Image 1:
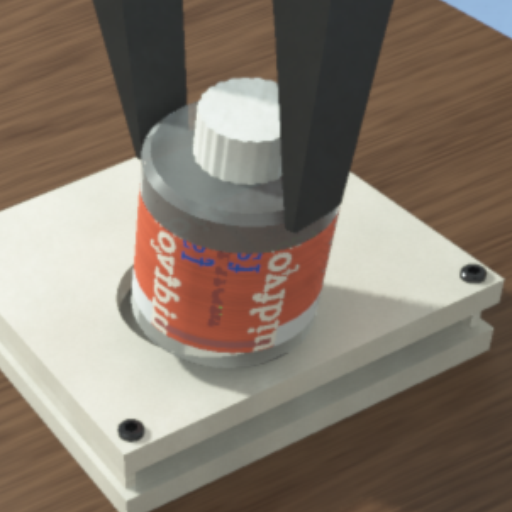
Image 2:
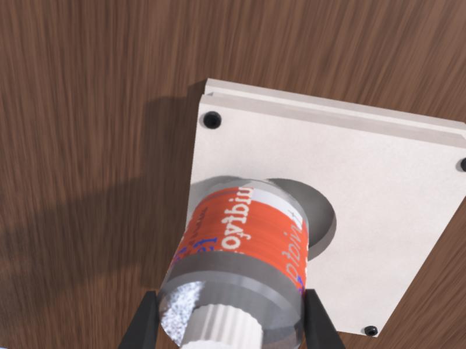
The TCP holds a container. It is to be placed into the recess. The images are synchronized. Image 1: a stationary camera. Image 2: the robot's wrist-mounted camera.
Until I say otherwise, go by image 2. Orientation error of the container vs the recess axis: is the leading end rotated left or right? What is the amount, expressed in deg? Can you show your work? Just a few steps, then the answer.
Leading end at x=251, y=223
50 mm back along its center line: x=226, y=327
If it were straight, that would be at x=245, y=329
The difference has a component of 19.3 px left
At about 3.18 px/mm, that's 19.3 / 3.18 = 6.1 mm
Its rear end leans asin(6.1 / 50) = 7° that way, so its leading end points right
So: 7 degrees right
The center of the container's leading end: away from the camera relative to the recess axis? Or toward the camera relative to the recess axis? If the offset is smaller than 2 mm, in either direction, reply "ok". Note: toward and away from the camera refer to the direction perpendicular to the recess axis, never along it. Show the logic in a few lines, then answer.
Image 2: leading end at x=251, y=223, recess at x=275, y=226
Image 1: leading end at x=222, y=306, recess at x=211, y=293
Let g be the gap along the axis, d the offset away from image 2's camera, and s the offset to the right in image 2
s ≈ -10.6 mm
In image 2 it looks -1.7 mm out along the axis: 0.67 g + 0.74 d + 0.03 s = -1.7
In image 1 it looks 2.8 mm across the axis (right is positive): 0.7 d - 0.71 s = 2.8
Solving: g = 5.4 mm, d = -6.8 mm
So: Toward
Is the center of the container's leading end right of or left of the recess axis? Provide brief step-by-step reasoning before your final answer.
Leading end at x=251, y=223, recess at x=275, y=226
Gap along the axis ≈ 5.5 mm
Pushed straight in, it lands at x=251, y=214
Its miss has a component of 24.6 px left
Scale that way ≈ 2.32 px/mm
Offset = 24.6 / 2.32 = 10.6 mm
So: Left
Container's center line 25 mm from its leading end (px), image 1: x=232, y=235
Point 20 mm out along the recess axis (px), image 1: x=212, y=234
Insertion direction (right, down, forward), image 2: [0.07, -0.56, 0.82]
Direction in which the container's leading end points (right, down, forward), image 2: [0.19, -0.55, 0.81]
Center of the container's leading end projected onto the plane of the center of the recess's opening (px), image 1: x=221, y=322
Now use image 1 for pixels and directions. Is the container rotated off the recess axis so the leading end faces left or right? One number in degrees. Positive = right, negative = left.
-5
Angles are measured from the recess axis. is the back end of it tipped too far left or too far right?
right
